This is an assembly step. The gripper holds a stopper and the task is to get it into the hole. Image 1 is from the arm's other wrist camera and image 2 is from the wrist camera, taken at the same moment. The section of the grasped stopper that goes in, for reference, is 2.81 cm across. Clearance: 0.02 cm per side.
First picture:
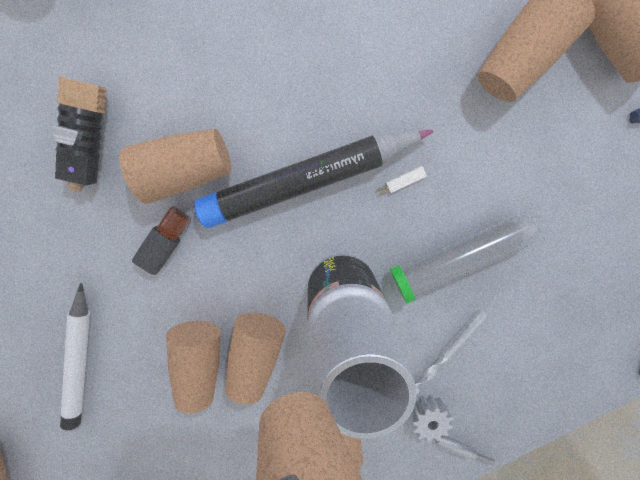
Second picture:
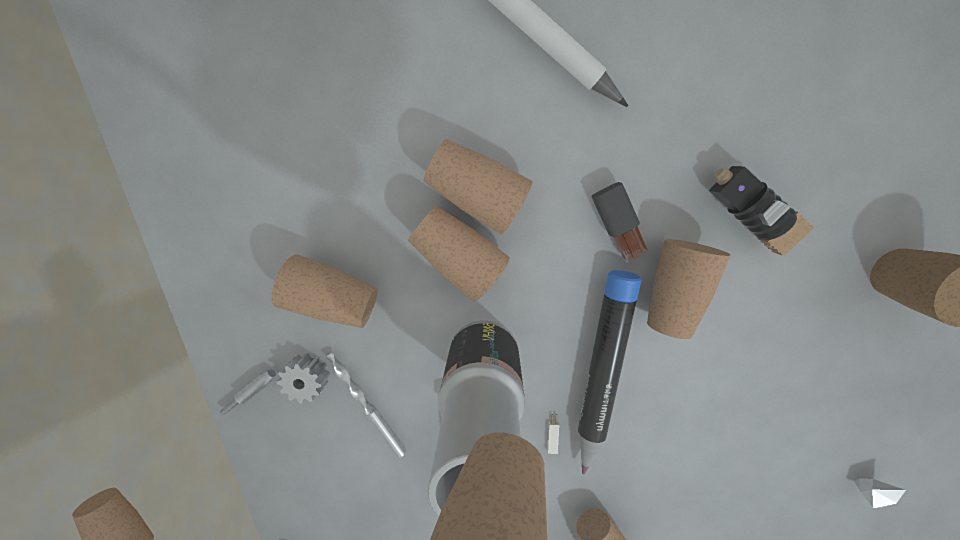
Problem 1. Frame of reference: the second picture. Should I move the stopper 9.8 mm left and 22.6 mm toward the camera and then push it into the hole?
No. That move goes the wrong way. Swing the stopper's tail end 11.7° right and 6.9° toward the camera, pivoting on its leading end. Shift the stopper 9.8 mm left and 22.6 mm away from the camera. Then push it straight in.
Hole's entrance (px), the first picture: (367, 398)
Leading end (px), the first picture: (294, 419)
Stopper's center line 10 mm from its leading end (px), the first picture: (300, 447)
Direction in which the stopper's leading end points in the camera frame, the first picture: [-0.22, -0.39, 0.90]
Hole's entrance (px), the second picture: (476, 495)
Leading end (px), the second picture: (507, 460)
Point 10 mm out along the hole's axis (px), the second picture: (475, 522)
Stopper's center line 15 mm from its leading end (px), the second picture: (497, 506)
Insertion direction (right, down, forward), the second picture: [0.04, -0.29, 0.96]
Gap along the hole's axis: 8.2 mm
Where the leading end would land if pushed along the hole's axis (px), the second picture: (506, 441)
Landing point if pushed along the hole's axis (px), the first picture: (295, 401)
